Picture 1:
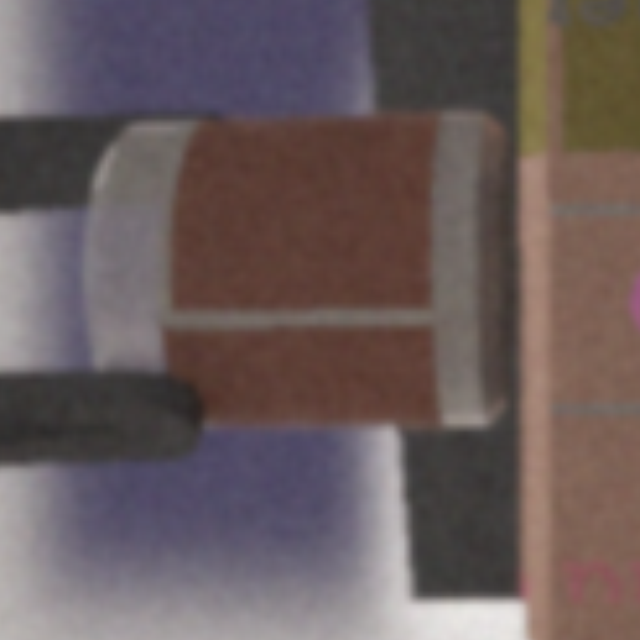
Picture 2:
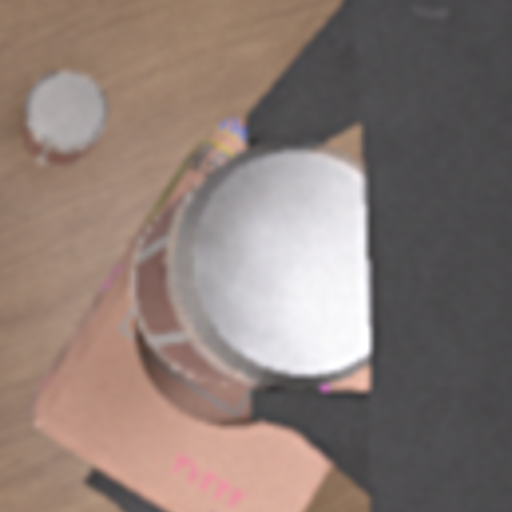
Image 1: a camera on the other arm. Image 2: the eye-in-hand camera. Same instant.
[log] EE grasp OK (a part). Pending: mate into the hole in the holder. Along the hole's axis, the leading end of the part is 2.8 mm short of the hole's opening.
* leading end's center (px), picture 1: (505, 268)
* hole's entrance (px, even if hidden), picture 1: (530, 306)
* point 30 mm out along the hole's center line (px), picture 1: (241, 309)
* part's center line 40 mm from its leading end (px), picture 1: (140, 275)
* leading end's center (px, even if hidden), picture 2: (226, 286)
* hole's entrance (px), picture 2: (234, 326)
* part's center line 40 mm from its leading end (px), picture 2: (300, 262)
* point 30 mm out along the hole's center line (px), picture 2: (286, 318)
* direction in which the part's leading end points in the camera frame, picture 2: [-0.15, 0.04, 0.99]
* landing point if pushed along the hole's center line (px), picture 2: (222, 287)
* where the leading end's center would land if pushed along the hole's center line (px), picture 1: (532, 268)
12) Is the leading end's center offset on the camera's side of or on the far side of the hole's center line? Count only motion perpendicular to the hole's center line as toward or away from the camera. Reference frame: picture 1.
far side
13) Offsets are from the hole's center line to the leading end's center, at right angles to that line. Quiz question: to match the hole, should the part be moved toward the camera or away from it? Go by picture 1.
Toward it
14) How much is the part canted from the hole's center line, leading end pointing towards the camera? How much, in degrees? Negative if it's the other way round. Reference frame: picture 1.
0.0
